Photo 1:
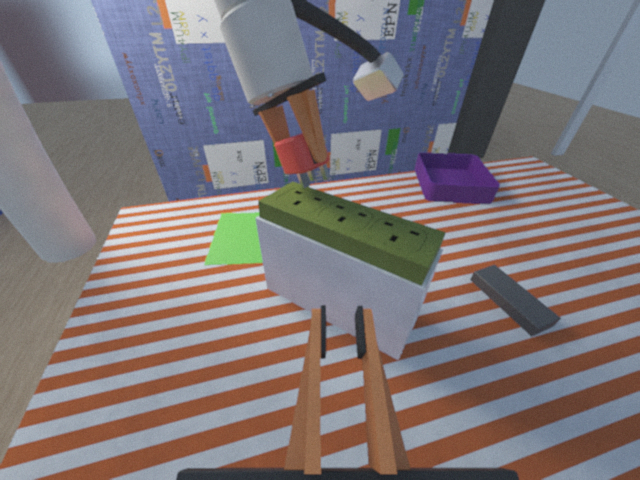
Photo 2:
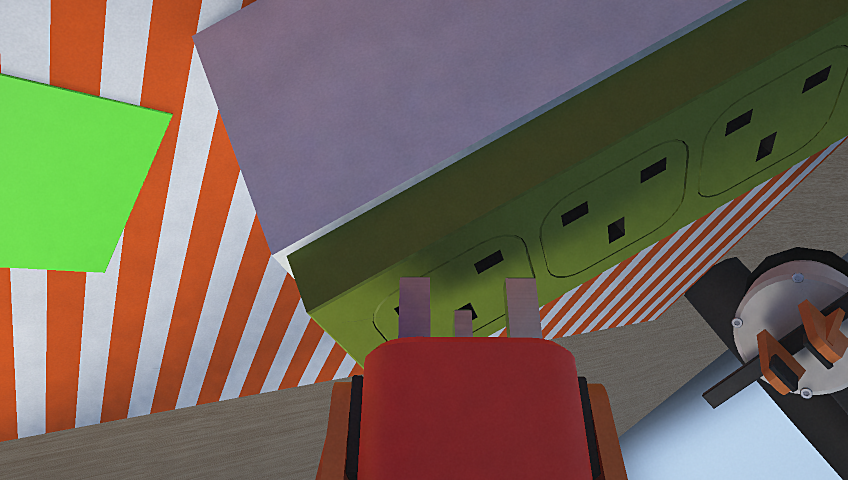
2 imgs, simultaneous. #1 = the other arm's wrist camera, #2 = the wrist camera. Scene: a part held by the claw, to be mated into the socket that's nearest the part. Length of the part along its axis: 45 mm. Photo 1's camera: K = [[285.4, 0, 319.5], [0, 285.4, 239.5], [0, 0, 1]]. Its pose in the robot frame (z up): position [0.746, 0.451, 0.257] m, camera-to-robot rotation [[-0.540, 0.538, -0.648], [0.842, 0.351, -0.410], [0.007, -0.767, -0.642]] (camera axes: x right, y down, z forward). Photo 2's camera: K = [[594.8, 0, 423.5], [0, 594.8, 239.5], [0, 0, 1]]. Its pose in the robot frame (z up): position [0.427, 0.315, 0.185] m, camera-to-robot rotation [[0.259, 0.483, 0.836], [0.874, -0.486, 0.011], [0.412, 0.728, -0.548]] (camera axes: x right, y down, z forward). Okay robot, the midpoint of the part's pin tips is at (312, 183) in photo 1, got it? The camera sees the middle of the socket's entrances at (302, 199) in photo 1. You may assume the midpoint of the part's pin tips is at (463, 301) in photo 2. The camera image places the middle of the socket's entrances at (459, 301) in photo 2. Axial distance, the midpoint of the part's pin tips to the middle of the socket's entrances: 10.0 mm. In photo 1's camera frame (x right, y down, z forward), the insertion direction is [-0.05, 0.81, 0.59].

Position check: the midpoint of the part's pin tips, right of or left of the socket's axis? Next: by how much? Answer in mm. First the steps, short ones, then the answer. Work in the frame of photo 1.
Tip at (312, 183), socket at (302, 199)
Gap along the axis ≈ 10.0 mm
Pushed straight in, it lands at (312, 193)
Its miss has a component of 10.1 px right
Scale that way ≈ 1.06 px/mm
Offset = 10.1 / 1.06 = 9.5 mm
Answer: right, 9.5 mm
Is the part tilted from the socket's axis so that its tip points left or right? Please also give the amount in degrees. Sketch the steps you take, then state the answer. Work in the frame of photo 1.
Tip at (312, 183)
30 mm back along its center line: (302, 152)
If it were straight, that would be at (313, 152)
The difference has a component of 11.8 px left
At about 1.13 px/mm, that's 11.8 / 1.13 = 10.4 mm
Its rear end leans asin(10.4 / 30) = 20° that way, so its tip points right
Answer: right, 20°
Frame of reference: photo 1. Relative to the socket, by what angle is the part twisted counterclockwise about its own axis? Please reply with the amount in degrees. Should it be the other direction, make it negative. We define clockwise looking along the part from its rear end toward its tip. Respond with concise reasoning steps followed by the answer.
Across its tip, its midline runs from (303, 188) to (321, 179)
Matched to the socket, that would run from (305, 188) to (319, 179)
So it's rolled about 17° clockwise
Answer: -17
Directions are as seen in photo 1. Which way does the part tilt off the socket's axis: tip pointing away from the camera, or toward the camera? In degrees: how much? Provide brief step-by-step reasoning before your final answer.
If it were straight, the part would be seen about 65° from end-on
It's seen about 79° from end-on
Its rear end leans 79 - 65 = 14° away from the camera, so its tip points toward the camera
Answer: toward, 14°
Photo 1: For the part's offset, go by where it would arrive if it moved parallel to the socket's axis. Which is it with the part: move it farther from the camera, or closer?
Move it closer to the camera, 12.8 mm.
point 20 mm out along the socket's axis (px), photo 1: (302, 179)
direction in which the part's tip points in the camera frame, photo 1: [0.31, 0.87, 0.38]
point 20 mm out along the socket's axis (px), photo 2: (495, 365)
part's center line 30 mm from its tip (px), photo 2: (469, 437)
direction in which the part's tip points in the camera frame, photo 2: [0.00, -0.83, 0.55]
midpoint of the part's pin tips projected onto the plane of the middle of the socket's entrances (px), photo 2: (445, 269)
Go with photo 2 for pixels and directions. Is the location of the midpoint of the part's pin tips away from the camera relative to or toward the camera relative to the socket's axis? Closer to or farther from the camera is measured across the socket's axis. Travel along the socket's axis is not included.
toward
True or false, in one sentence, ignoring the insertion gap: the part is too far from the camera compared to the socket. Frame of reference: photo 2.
False, it is not too far from the camera.
